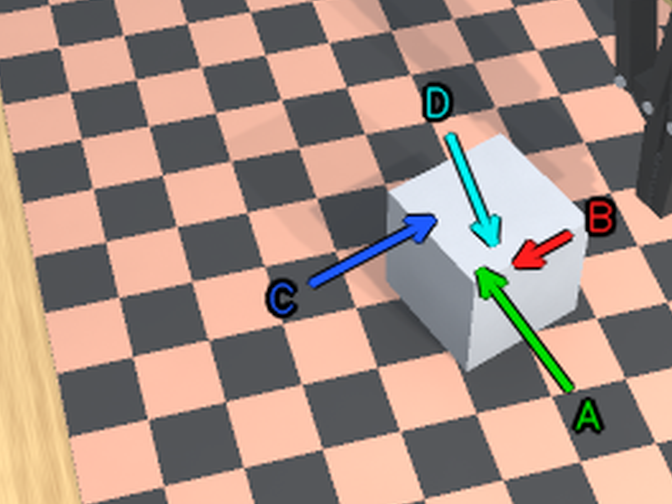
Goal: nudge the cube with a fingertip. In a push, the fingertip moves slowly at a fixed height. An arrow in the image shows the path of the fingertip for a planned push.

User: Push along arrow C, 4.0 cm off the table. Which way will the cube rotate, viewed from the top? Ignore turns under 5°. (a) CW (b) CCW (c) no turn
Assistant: a

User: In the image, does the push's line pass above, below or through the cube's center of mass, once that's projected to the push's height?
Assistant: Above it

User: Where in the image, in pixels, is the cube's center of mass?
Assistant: (483, 251)
